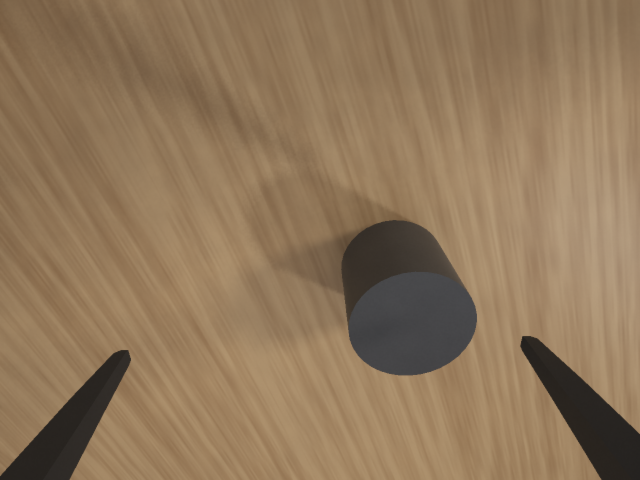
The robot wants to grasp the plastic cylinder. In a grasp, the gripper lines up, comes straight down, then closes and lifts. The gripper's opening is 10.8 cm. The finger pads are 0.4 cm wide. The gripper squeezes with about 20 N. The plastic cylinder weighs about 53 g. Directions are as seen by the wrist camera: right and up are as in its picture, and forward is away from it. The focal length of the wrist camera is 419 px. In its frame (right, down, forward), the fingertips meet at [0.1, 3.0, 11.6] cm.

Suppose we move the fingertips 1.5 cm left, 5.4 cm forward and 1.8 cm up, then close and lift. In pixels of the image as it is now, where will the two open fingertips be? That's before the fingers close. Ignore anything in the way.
[153, 273] and [420, 264]

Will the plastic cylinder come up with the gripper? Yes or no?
No

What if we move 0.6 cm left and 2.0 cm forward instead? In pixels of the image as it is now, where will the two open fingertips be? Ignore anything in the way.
[138, 338] and [472, 326]
